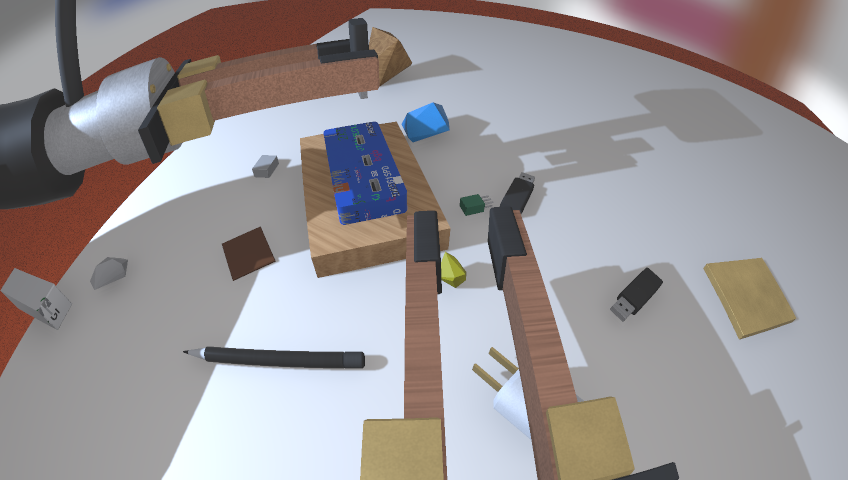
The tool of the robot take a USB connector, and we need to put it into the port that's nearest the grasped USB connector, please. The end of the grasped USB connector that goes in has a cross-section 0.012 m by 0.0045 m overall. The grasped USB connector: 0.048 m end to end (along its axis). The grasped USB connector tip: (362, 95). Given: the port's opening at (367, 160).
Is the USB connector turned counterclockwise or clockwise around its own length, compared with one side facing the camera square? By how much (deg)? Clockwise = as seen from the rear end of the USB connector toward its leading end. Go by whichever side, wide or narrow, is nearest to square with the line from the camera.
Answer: 8.1 degrees counterclockwise

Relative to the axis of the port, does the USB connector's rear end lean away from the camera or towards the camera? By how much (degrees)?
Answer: 0.0 degrees
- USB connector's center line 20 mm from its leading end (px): (360, 65)
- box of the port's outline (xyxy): [362, 154, 372, 165]
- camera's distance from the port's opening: 26.2 cm
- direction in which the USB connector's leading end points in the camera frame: [-0.02, 0.68, 0.74]
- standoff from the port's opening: 50.1 mm
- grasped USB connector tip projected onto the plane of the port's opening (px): (368, 160)
